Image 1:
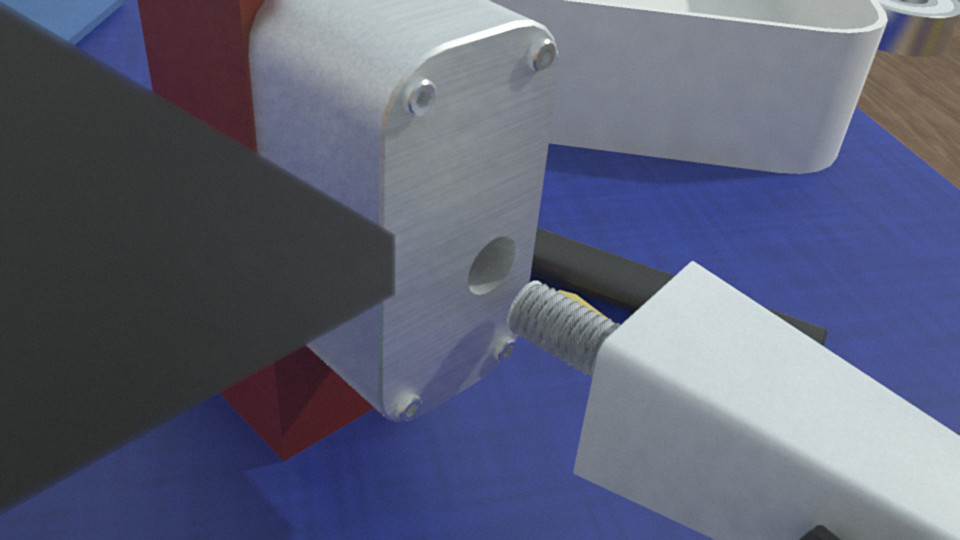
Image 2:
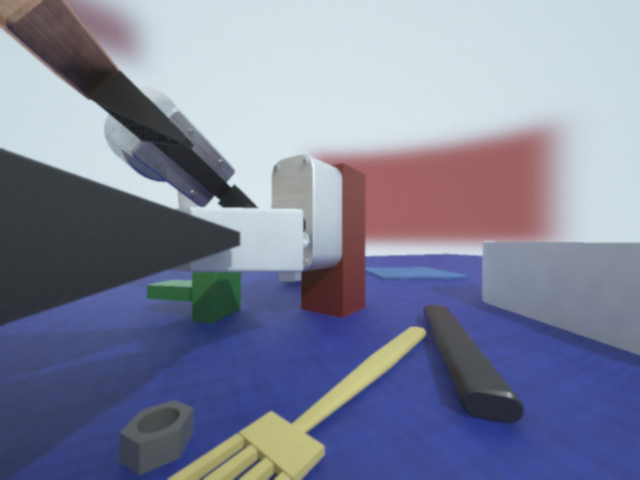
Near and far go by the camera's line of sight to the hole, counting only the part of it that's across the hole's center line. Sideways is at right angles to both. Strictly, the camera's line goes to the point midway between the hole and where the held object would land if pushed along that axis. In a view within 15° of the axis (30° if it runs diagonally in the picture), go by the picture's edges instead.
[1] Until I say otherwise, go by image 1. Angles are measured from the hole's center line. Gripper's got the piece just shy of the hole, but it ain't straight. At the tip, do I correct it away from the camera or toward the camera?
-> Away
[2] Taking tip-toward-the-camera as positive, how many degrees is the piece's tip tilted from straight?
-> 5 degrees
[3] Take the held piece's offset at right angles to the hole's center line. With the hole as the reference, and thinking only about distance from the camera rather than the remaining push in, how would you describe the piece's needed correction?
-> Closer to the camera
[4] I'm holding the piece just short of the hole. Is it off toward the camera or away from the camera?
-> It's off away from the camera.
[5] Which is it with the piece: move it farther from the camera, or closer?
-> Move it closer to the camera, 10.0 mm.
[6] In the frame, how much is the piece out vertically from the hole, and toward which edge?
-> 2.4 mm, toward the bottom edge
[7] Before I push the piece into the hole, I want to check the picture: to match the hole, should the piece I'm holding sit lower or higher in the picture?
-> higher
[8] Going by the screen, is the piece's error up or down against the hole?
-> The error is down on the screen.
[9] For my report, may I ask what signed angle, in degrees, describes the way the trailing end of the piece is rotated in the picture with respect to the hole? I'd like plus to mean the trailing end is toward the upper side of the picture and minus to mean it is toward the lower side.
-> +5°
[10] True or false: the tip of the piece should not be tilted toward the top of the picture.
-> False
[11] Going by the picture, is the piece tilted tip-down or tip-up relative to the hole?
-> tip-down
